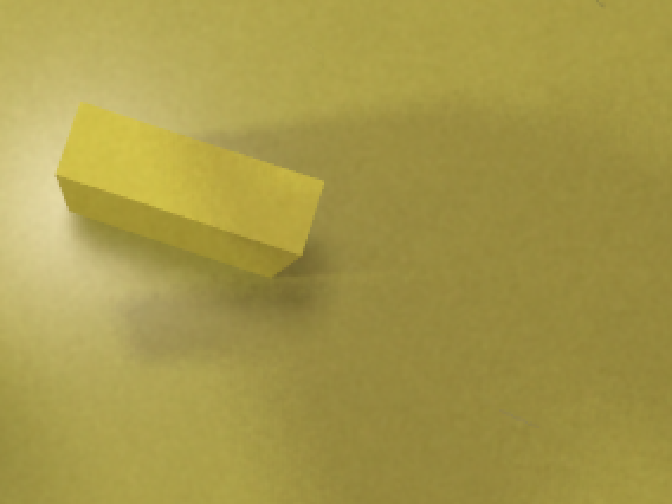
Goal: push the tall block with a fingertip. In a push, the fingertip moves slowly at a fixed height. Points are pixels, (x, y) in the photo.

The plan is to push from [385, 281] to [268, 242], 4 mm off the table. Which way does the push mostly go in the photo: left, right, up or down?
left

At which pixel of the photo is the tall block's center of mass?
[184, 197]

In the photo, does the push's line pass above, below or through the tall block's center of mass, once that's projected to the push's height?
Through it

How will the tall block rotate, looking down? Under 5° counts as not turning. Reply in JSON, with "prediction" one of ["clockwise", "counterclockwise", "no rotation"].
{"prediction": "no rotation"}
